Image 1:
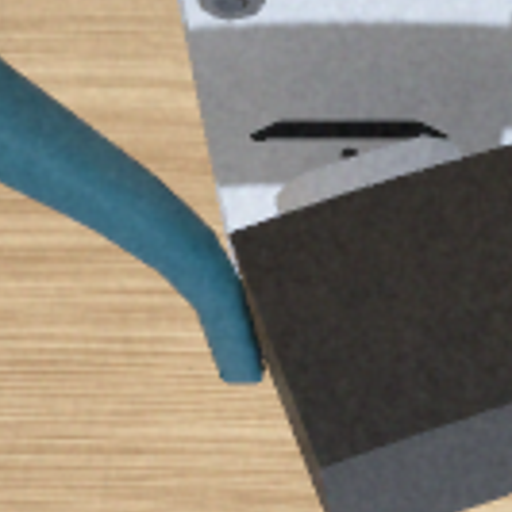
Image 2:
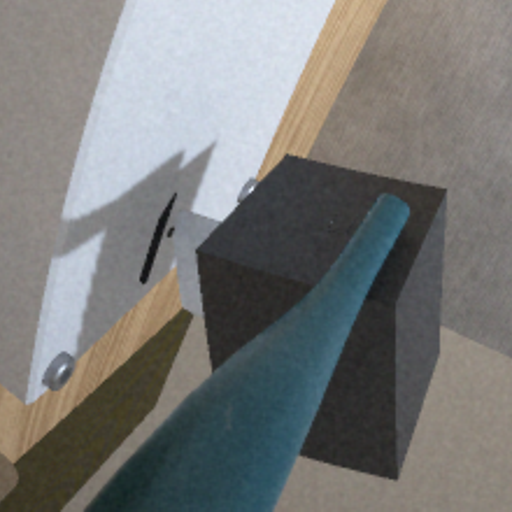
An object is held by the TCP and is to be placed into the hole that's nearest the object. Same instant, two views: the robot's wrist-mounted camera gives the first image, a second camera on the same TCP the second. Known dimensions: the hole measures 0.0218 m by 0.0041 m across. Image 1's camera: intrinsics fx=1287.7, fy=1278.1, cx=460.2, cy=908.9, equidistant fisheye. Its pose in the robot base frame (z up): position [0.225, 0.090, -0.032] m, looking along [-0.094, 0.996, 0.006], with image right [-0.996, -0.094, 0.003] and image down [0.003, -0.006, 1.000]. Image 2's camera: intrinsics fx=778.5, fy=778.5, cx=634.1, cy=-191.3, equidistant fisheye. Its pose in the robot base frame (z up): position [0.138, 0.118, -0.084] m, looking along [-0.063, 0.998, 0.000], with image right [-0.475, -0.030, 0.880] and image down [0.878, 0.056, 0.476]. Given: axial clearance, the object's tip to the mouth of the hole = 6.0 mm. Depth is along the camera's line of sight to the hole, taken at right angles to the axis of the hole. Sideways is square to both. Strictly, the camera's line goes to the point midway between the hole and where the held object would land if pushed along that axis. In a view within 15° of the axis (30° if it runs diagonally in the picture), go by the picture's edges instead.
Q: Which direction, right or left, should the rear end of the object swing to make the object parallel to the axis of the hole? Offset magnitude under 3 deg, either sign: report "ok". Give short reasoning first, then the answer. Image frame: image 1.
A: Leading end at (362, 160)
30 mm back along its center line: (465, 393)
If it were straight, that would be at (356, 409)
The difference has a component of 108.5 px right
At about 10.16 px/mm, that's 108.5 / 10.16 = 10.7 mm
Its rear end leans asin(10.7 / 30) = 21° that way, so its leading end points left
=> left
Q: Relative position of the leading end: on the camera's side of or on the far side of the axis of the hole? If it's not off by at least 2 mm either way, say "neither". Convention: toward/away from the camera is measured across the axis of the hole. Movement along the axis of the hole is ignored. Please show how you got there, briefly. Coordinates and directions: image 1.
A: Image 1: leading end at (362, 160), hole at (348, 129)
Image 2: leading end at (181, 267), hole at (155, 244)
Let g be the gap along the axis, d the offset away from image 1's camera, and s the offset to the right in image 1
s ≈ 1.6 mm
In image 1 it looks 3.4 mm out along the axis: 0.82 g + 0.57 d = 3.4
In image 2 it looks 0.6 mm across the axis (down is positive): -0.68 d - 0.74 s = 0.6
Solving: g = 6.0 mm, d = -2.6 mm
=> camera's side
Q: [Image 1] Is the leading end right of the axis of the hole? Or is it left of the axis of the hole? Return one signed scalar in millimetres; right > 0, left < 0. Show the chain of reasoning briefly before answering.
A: Leading end at (362, 160), hole at (348, 129)
Gap along the axis ≈ 6.0 mm
Pushed straight in, it lands at (364, 116)
Its miss has a component of 14.9 px right
Scale that way ≈ 9.27 px/mm
Offset = 14.9 / 9.27 = 1.6 mm
=> 1.6
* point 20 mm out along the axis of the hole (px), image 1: (343, 281)
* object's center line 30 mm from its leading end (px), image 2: (368, 322)
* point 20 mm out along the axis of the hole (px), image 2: (263, 316)
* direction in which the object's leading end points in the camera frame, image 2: [-0.99, -0.13, -0.02]
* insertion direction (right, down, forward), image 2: [-0.88, -0.48, 0.00]
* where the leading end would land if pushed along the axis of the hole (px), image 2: (148, 244)
